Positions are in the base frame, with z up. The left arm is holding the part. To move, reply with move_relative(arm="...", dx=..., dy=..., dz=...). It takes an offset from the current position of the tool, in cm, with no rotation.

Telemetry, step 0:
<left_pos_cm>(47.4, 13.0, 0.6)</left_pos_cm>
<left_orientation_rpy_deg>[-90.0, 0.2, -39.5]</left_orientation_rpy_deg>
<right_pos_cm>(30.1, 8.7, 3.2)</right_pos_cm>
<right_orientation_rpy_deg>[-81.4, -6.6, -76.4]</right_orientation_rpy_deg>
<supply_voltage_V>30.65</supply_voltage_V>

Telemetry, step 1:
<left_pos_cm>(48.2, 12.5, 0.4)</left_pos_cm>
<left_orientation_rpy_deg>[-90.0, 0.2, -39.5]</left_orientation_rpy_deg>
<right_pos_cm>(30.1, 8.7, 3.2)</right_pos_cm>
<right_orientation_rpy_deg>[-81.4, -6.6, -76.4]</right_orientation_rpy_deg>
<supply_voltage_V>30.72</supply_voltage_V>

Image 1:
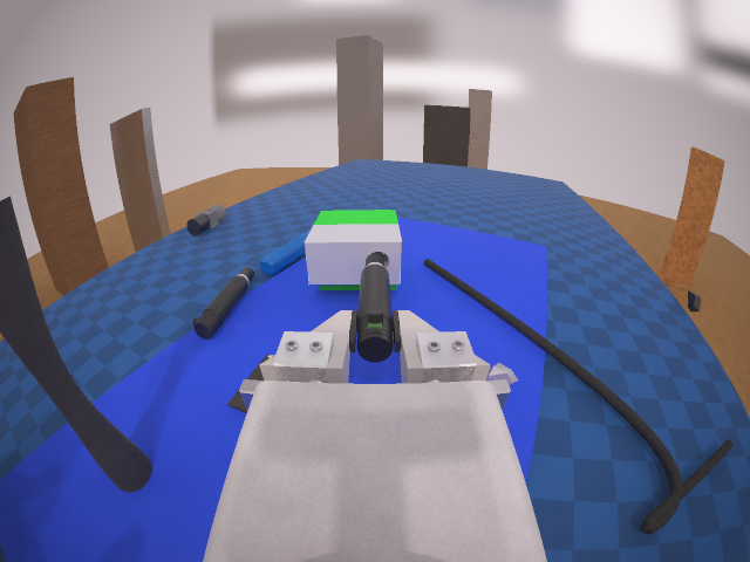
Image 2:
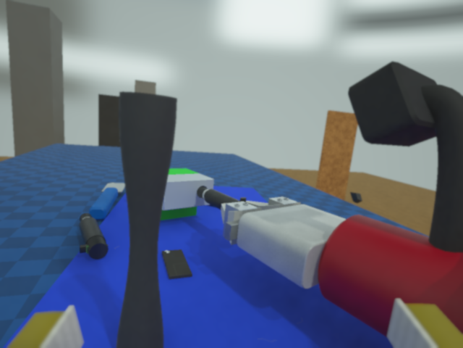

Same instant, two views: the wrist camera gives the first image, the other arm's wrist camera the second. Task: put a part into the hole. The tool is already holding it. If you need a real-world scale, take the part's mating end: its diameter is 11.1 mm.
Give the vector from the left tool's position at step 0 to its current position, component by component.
(0.8, -0.5, -0.2)

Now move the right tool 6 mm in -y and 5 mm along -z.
move_relative(arm="right", dx=0.0, dy=-0.6, dz=-0.5)
